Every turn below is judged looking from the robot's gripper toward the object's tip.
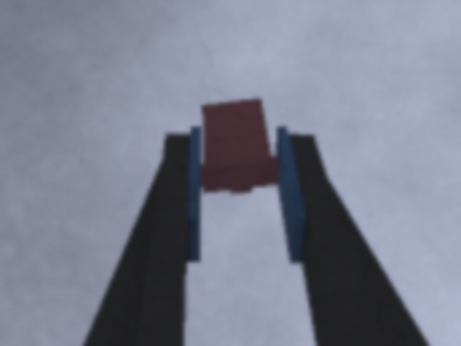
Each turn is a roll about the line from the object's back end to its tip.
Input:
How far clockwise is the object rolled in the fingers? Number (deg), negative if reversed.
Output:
-7.8
